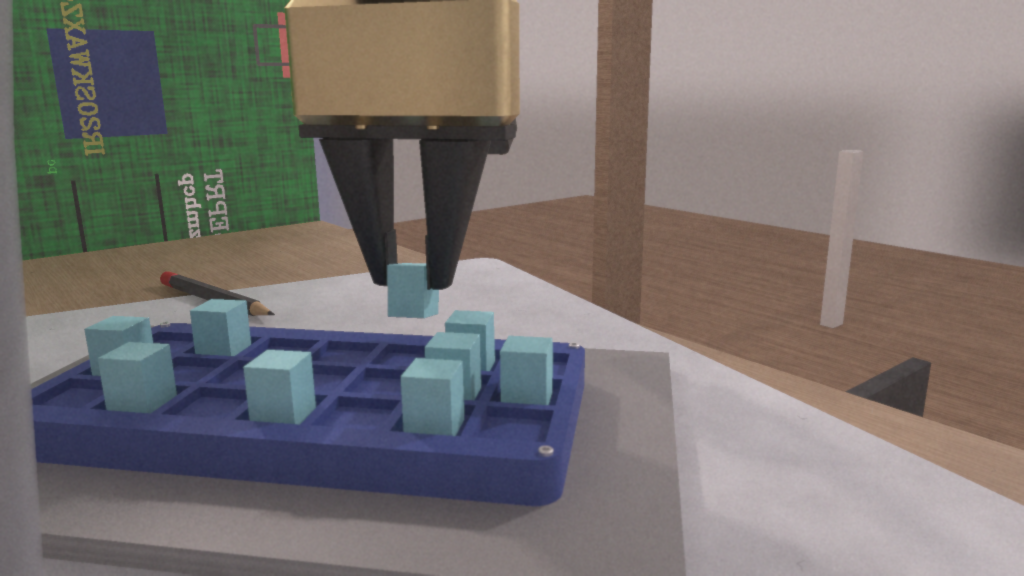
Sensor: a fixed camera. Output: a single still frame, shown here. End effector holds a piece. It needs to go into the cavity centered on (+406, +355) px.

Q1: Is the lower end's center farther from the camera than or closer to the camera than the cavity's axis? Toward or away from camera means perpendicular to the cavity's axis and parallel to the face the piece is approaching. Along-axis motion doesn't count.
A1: Farther

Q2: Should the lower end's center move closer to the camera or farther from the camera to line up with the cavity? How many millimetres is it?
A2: Closer, 16 mm

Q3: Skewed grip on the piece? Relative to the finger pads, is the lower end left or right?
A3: Right

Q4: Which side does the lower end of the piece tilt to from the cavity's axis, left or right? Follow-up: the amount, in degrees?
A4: Left, 3°

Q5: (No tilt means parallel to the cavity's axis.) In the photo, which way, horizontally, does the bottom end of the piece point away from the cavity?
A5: Left

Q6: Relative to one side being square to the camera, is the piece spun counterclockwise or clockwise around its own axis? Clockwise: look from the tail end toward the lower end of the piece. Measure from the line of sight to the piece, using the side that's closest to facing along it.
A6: Clockwise

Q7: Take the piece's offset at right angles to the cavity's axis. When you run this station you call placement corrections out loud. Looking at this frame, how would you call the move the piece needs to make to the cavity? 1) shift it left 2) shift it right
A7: 1

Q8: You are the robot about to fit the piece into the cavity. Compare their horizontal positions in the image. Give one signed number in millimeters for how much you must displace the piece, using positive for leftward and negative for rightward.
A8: +4 mm

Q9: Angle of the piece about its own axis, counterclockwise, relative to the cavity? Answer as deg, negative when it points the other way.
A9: -6

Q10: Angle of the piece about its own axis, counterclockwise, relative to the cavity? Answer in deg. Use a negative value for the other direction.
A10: -6

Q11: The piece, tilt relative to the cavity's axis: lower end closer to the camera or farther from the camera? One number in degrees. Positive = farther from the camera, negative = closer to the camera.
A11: -11

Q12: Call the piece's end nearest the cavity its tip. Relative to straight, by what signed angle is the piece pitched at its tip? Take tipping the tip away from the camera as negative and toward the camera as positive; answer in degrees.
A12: +11°

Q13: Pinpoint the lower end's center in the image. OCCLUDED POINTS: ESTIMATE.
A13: (413, 315)

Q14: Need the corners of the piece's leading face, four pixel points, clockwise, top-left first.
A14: (387, 316), (403, 312), (438, 314), (424, 318)

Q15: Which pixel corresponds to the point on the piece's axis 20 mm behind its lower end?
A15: (413, 273)

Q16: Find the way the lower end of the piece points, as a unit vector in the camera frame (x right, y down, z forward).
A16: [-0.01, 1.00, 0.09]

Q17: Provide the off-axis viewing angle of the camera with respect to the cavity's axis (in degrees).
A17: 69°

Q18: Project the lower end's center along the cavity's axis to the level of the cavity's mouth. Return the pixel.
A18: (414, 342)
